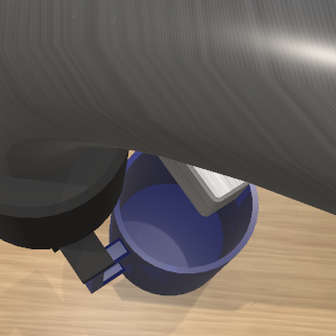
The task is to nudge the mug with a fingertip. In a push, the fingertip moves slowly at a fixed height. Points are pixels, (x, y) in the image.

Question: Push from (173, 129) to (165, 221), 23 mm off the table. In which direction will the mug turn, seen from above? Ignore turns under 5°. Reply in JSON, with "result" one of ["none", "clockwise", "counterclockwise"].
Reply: {"result": "none"}
